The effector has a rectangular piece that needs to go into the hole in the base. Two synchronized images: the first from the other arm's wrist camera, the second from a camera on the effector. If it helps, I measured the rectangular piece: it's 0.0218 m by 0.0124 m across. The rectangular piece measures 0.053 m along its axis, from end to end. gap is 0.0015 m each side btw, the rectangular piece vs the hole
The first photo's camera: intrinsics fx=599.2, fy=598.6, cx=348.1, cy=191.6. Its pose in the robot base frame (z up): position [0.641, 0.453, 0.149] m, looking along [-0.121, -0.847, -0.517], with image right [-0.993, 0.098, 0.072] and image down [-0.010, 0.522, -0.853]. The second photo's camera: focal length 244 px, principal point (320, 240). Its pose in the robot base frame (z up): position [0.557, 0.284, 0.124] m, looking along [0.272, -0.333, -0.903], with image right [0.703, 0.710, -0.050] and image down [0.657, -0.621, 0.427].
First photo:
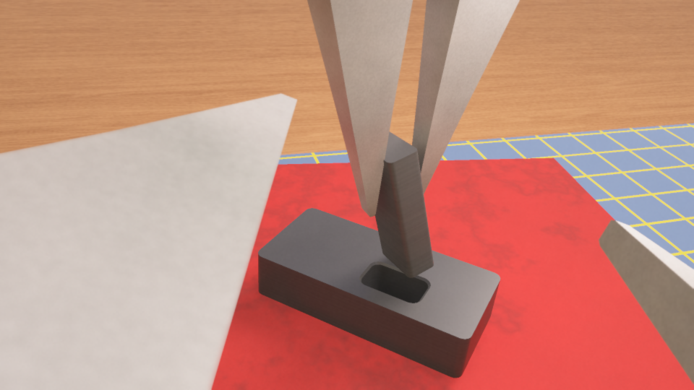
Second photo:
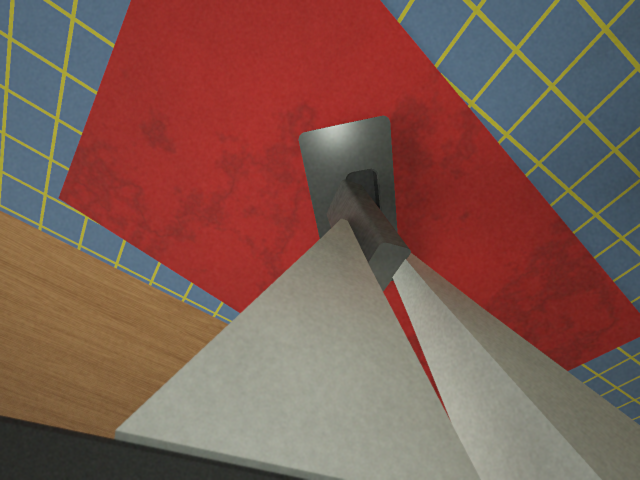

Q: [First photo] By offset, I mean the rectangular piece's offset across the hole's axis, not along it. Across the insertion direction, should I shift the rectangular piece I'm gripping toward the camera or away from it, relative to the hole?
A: I should shift it toward the camera.

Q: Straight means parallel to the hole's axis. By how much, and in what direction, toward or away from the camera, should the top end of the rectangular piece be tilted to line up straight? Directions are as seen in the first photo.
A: 5° away from the camera

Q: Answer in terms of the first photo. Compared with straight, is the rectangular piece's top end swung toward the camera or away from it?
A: The top end is swung toward the camera.

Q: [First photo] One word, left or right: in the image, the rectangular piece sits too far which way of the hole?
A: right

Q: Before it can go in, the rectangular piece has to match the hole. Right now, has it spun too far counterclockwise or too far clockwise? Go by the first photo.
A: clockwise

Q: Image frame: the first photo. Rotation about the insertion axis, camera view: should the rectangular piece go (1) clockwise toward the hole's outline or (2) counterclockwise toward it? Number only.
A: 2

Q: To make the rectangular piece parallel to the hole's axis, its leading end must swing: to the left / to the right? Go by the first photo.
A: Left
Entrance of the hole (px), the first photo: (395, 281)
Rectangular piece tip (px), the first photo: (407, 258)
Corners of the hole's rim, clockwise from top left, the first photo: (375, 260), (431, 282), (416, 304), (358, 281)
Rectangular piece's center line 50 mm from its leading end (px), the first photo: (389, 153)
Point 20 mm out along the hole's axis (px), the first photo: (400, 240)
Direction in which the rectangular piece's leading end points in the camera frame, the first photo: [0.19, 0.81, 0.55]
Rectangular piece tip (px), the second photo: (344, 201)
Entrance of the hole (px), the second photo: (364, 195)
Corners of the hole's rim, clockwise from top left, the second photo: (346, 174), (376, 169), (380, 215), (352, 219)
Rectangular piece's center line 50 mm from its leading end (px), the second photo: (377, 264)
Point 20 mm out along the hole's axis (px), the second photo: (369, 207)
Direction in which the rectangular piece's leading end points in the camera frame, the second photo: [-0.15, -0.57, 0.81]
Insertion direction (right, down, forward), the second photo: [0.05, -0.43, 0.90]
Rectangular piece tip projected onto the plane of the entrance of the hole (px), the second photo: (343, 198)
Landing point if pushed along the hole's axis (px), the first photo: (406, 267)
